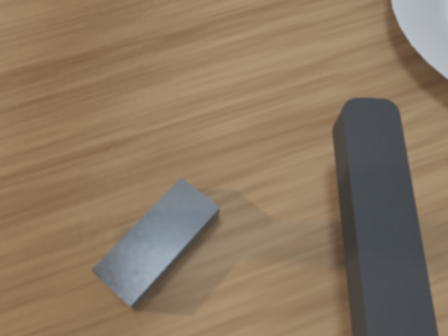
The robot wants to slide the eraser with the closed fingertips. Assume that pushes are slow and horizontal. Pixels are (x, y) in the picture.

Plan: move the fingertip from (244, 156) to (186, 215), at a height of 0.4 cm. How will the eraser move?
It slides along with almost no turn.
